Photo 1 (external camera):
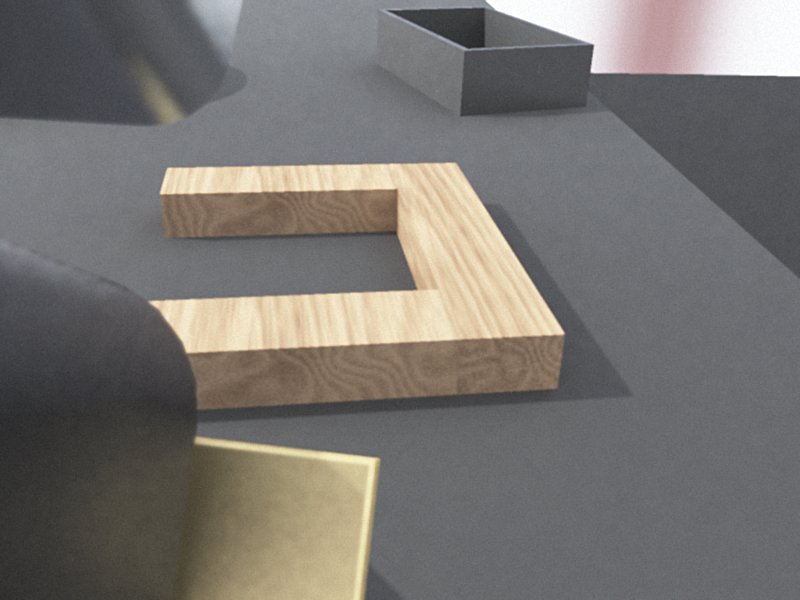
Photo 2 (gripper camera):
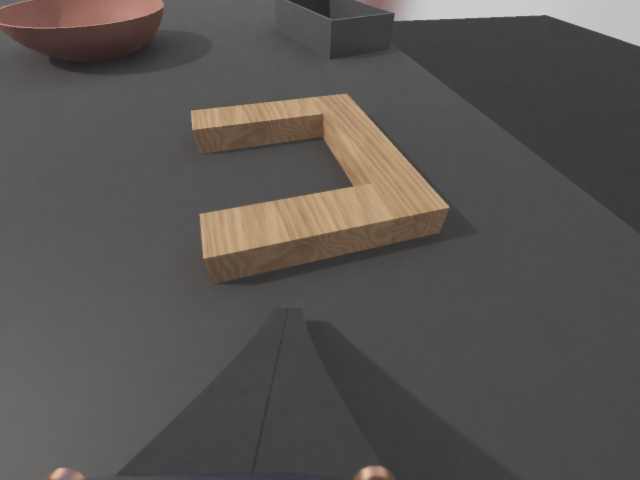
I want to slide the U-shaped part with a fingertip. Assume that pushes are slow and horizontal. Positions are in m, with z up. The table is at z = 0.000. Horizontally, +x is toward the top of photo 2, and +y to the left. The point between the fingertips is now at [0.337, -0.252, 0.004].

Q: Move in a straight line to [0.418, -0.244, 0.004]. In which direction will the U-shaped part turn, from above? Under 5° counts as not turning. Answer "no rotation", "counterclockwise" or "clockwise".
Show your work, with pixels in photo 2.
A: The push goes from [288, 320] to [283, 195].
In photo 2, it goes mostly up.
The center of mass is at [316, 160]. Projected to the push's height, it's at [316, 166].
The push's line passes left of the center of mass.
Pushing up, left of the center of mass, turns it clockwise.
Answer: clockwise
